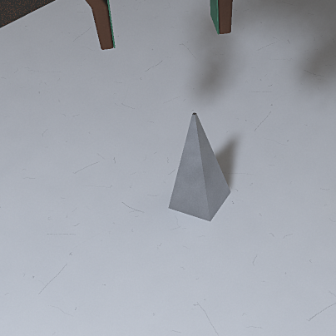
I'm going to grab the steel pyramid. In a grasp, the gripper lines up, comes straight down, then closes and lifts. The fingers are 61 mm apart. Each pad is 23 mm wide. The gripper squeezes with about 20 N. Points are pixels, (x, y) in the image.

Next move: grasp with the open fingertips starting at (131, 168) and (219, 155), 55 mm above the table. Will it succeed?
No.
